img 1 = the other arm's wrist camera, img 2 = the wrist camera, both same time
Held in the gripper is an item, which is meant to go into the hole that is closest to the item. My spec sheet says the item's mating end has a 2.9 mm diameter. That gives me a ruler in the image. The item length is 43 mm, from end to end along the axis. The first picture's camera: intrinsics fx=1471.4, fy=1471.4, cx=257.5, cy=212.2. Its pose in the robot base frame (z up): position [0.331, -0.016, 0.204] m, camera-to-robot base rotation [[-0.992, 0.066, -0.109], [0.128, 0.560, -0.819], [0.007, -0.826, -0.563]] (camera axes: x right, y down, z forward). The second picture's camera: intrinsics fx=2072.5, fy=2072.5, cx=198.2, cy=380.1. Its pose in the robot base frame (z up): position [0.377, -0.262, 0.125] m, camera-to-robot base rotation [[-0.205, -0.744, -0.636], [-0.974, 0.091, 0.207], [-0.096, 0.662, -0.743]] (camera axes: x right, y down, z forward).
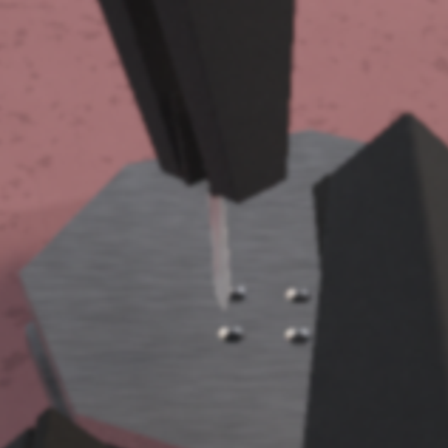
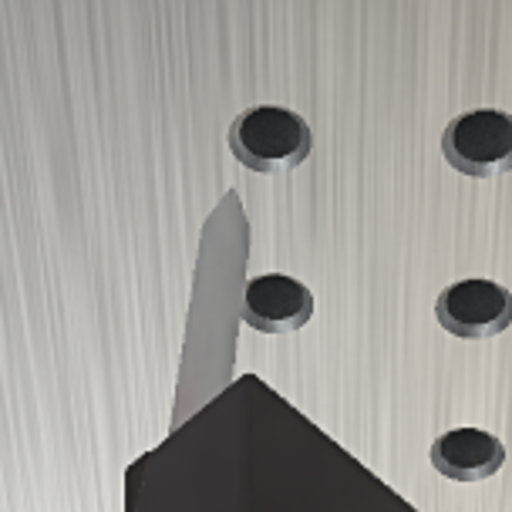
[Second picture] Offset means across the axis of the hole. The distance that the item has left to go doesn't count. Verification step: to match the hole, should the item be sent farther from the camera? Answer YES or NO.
YES

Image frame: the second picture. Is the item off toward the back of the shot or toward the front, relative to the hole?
Toward the front

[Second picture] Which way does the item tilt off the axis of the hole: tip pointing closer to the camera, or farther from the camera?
farther
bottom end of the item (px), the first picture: (224, 310)
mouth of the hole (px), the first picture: (232, 334)
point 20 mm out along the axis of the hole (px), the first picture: (232, 252)
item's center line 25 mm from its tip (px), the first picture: (216, 202)
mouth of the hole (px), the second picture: (269, 139)
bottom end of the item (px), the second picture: (232, 190)
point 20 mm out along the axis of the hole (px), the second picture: (243, 350)
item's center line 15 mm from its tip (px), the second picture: (209, 346)
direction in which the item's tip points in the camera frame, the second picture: [0.09, -0.62, 0.78]
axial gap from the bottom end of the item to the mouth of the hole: 0.0074 m
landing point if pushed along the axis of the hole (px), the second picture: (242, 118)
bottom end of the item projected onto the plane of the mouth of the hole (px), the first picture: (224, 339)

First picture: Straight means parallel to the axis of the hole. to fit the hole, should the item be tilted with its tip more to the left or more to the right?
left
